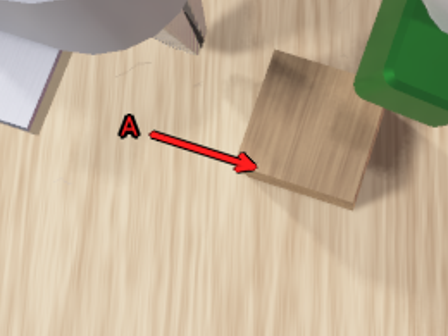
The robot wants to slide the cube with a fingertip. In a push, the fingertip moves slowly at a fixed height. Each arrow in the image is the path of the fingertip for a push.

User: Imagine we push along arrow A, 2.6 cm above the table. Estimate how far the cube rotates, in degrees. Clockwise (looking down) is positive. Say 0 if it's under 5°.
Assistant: -13
